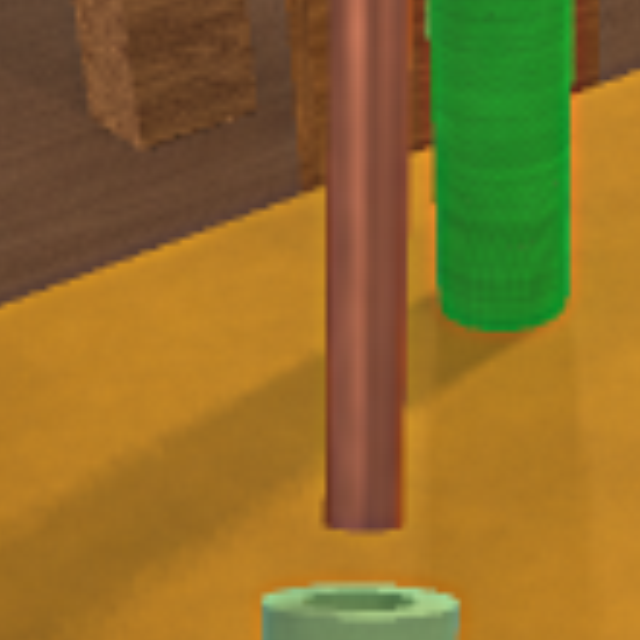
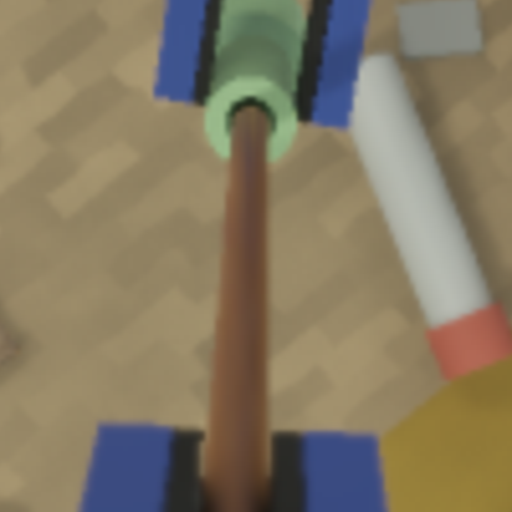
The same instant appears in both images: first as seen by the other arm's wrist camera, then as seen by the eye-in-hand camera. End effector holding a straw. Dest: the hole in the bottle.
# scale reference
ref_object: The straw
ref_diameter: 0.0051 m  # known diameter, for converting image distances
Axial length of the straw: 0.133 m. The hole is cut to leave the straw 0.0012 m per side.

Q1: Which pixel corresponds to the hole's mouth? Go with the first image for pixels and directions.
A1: (360, 600)
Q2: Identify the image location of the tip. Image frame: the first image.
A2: (363, 526)
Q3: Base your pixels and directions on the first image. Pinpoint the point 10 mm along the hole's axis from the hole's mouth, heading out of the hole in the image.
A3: (362, 446)
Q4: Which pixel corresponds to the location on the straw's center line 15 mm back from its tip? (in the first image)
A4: (367, 286)
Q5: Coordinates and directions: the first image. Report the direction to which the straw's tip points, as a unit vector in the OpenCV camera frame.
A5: [-0.02, 0.98, 0.22]
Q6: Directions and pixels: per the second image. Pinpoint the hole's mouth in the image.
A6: (250, 122)
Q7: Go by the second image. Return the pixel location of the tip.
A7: (250, 125)
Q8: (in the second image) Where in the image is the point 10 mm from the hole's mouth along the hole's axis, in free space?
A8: (250, 140)
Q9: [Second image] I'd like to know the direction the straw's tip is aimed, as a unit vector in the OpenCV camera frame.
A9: [-0.01, -0.43, 0.90]
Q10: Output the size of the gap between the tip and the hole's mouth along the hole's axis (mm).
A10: 5.0
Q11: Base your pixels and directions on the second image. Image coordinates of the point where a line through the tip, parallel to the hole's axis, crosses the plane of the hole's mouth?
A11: (250, 116)
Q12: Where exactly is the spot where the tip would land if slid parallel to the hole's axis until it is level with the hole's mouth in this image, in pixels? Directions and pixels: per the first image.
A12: (362, 603)
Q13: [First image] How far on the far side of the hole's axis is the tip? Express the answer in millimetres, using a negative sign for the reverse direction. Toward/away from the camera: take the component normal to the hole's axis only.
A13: -0.9
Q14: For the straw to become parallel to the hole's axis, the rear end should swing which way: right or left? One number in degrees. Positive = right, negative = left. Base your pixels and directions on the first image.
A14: 0
